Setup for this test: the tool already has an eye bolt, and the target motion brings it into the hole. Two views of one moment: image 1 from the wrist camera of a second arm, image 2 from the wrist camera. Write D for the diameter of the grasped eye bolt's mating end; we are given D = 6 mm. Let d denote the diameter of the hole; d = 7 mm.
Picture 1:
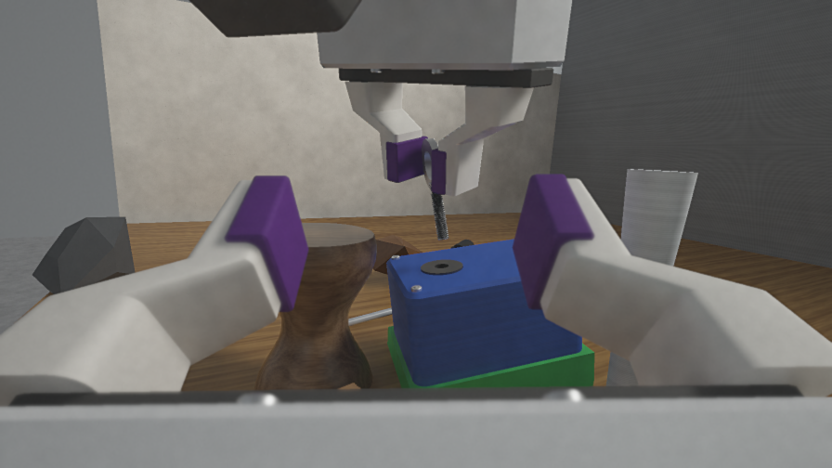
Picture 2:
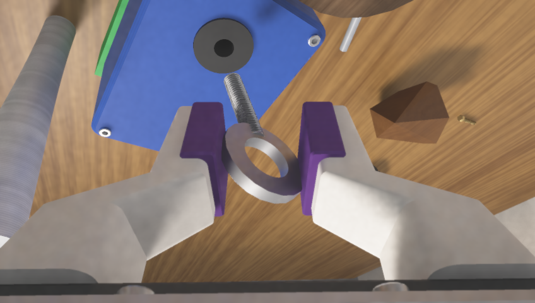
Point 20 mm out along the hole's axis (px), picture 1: [438, 226]
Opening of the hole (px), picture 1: [441, 266]
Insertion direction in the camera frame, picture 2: [-0.20, -0.74, 0.64]
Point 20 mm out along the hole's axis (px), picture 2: [231, 83]
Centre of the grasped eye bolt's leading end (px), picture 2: [232, 79]
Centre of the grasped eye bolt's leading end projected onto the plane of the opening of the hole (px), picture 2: [227, 57]
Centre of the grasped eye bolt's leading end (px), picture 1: [443, 238]
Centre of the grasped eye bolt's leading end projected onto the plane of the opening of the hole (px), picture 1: [445, 263]
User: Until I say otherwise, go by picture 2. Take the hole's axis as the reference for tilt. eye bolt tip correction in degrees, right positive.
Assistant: 6
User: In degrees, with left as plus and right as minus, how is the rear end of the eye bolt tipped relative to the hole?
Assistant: -6°
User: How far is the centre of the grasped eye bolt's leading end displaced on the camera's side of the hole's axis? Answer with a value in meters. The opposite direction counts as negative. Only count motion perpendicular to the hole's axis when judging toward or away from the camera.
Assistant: -0.0040
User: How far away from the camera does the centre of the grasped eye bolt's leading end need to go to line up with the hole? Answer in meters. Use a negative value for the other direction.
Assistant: -0.0040
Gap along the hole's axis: 0.0129 m
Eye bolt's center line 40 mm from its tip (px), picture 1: [430, 157]
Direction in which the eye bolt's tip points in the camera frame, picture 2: [-0.29, -0.73, 0.62]
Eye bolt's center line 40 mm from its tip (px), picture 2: [267, 171]
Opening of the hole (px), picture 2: [224, 48]
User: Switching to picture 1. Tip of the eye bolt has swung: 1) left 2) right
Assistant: 2
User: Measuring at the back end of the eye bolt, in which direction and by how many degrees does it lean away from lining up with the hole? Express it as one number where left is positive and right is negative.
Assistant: +4°
